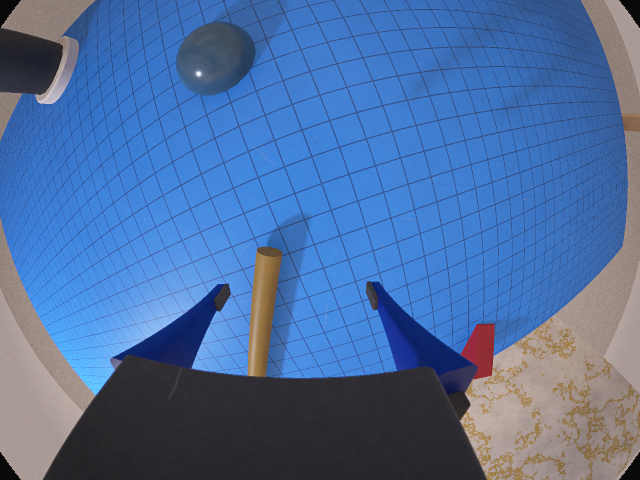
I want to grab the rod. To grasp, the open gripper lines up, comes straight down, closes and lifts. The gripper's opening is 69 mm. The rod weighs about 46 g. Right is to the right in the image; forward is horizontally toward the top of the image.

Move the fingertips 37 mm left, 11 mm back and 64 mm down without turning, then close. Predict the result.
It's held firmly, and lifts cleanly.

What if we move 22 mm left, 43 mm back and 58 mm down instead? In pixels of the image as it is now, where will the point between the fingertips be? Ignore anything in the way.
[275, 299]

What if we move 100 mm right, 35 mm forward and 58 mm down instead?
[436, 203]

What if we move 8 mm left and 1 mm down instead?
[281, 288]

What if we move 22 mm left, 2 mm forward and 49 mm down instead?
[268, 250]
